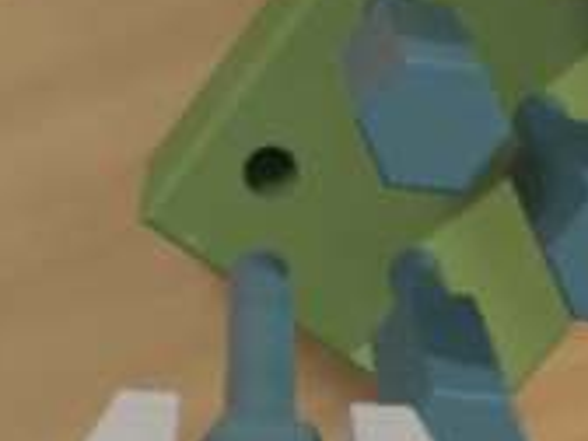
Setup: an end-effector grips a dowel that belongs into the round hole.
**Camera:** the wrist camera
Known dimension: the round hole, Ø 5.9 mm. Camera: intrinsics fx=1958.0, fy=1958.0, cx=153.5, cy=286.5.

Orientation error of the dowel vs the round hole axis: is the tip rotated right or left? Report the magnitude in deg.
0°
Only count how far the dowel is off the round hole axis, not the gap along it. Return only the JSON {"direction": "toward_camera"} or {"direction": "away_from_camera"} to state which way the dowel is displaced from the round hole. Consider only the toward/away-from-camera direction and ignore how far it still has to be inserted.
{"direction": "away_from_camera"}
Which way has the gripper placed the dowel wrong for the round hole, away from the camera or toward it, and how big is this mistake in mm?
Away from the camera, 1 mm.
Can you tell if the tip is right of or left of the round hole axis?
left
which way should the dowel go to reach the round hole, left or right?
right
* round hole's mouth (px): (270, 172)
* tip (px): (260, 278)
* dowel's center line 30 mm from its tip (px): (259, 413)
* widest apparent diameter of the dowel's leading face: 62 px
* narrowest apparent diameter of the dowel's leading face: 58 px
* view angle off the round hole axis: 16°
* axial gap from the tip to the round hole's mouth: 31 mm
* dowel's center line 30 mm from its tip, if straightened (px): (262, 405)
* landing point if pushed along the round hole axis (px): (258, 183)
